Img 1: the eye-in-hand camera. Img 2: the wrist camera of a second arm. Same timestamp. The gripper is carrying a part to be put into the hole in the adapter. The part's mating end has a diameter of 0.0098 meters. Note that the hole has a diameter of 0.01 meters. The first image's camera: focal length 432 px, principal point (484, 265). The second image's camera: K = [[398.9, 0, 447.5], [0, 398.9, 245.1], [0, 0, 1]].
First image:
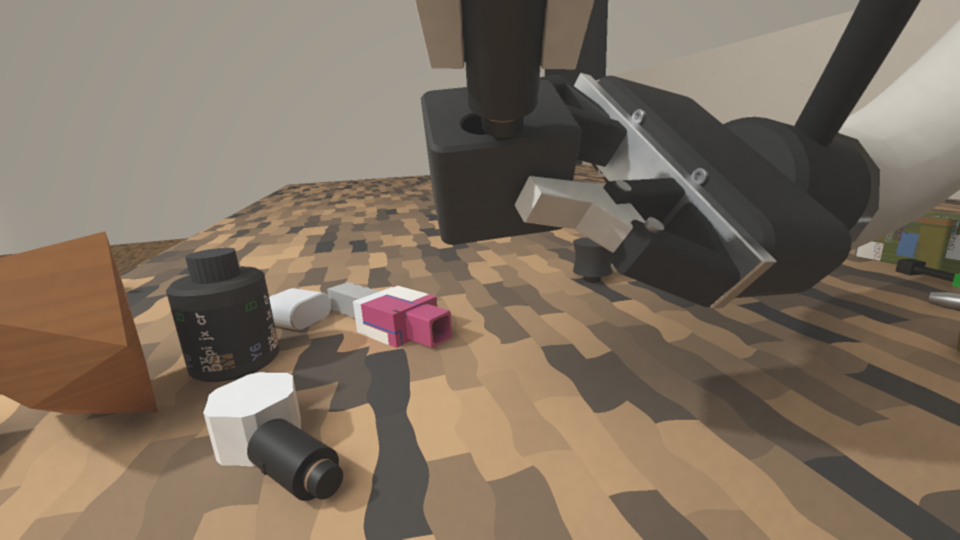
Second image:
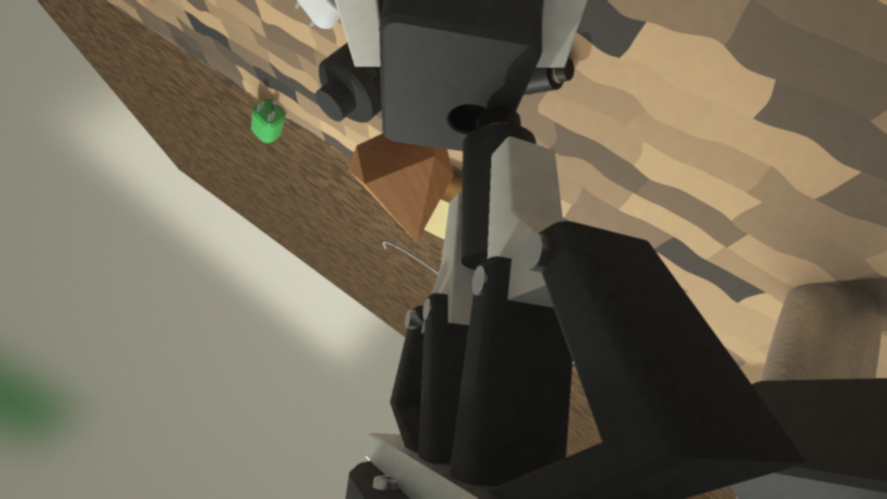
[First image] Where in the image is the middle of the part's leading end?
(502, 126)
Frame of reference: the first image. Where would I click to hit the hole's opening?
(481, 122)
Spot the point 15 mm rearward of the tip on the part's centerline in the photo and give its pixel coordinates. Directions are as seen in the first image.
(503, 63)
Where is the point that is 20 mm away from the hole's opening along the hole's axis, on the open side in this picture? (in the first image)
(480, 37)
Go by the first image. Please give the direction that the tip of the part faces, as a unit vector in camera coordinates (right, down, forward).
[0.03, 0.62, 0.78]
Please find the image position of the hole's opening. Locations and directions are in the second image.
(470, 120)
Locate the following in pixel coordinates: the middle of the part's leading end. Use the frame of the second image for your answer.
(498, 119)
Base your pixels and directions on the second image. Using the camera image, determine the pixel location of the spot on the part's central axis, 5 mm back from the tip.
(498, 138)
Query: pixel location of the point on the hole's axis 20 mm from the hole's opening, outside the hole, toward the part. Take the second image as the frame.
(464, 196)
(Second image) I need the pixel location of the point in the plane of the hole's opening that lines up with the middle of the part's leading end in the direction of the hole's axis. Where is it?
(498, 113)
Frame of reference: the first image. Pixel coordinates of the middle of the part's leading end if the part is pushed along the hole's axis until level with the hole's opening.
(502, 133)
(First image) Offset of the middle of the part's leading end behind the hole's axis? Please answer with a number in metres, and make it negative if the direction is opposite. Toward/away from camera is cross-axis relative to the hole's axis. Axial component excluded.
-0.005
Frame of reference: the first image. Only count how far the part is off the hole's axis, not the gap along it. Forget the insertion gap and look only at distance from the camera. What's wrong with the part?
Too close to the camera.
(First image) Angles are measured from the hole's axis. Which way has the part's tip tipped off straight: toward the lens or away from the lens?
Away from the lens, by 4°.
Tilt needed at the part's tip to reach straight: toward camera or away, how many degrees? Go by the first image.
Toward, 4°
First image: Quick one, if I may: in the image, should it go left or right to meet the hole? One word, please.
left
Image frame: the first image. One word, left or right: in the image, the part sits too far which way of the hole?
right
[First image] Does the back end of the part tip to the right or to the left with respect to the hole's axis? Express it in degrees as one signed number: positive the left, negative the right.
1
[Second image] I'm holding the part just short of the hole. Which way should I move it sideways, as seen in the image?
Left.
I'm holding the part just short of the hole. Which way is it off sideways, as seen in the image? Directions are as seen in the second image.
Right.
